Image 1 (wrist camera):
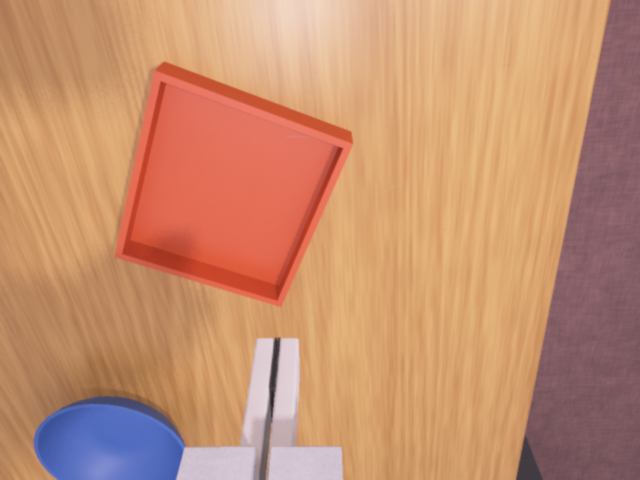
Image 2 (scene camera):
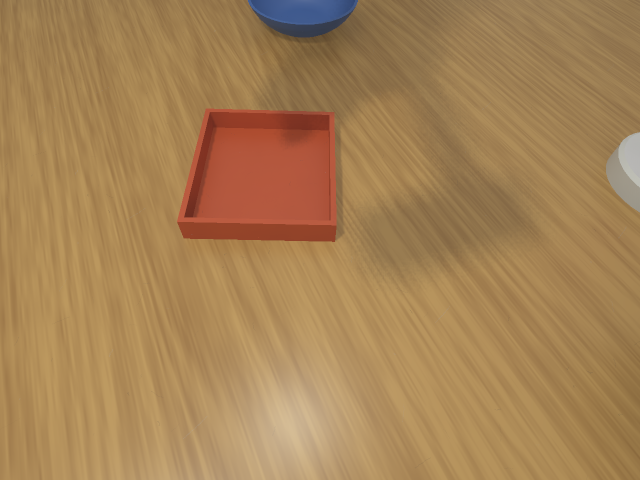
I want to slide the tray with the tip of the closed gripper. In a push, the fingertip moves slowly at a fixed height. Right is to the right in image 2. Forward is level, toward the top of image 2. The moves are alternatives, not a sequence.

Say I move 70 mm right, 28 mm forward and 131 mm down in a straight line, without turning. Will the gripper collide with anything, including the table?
No.

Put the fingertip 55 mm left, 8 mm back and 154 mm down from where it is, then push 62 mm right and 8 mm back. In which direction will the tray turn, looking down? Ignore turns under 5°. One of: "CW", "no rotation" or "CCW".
CCW

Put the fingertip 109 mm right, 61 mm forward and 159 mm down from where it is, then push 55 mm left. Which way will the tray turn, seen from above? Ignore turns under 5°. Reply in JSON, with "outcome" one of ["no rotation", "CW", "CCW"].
{"outcome": "CCW"}

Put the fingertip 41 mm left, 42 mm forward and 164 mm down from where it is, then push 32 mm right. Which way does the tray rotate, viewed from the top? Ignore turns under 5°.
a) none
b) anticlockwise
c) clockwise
a

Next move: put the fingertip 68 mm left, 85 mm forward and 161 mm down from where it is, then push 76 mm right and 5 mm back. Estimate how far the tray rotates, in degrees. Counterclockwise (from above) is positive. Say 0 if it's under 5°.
-18

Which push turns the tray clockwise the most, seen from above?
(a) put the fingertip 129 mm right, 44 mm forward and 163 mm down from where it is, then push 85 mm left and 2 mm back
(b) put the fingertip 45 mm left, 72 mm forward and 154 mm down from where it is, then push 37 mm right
(b)
